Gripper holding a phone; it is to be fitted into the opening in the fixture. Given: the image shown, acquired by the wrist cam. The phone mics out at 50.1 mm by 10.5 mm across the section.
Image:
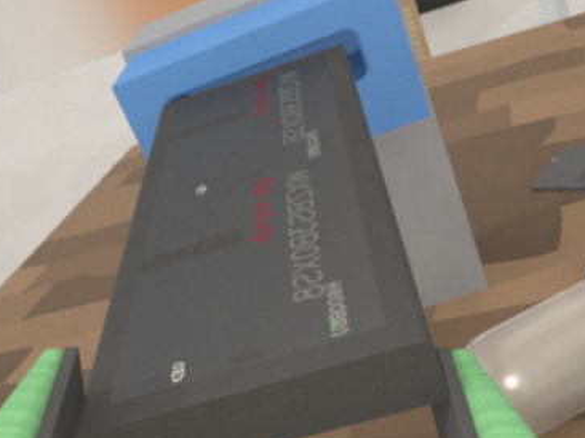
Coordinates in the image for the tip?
(256, 93)
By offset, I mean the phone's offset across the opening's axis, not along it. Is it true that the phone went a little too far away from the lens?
Yes
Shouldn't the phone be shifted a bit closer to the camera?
Yes
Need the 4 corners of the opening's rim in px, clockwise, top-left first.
(164, 103), (353, 29), (369, 77), (184, 147)
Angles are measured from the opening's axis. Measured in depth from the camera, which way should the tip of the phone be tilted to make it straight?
Away from the camera
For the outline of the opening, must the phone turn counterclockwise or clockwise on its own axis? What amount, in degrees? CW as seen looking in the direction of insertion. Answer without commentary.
Counterclockwise, 3 deg
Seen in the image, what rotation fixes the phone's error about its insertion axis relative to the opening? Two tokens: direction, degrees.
anticlockwise 3
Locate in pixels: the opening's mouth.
(265, 90)
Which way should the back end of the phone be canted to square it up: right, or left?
It should be canted left.
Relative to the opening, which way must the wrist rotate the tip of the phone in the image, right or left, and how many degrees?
Right, 3 degrees
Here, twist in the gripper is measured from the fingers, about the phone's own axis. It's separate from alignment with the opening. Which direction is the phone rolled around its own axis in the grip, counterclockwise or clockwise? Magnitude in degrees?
Counterclockwise, 19 deg
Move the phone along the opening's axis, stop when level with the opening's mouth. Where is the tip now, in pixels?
(256, 92)
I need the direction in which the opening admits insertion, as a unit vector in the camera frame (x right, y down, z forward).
[0.04, -0.49, 0.87]
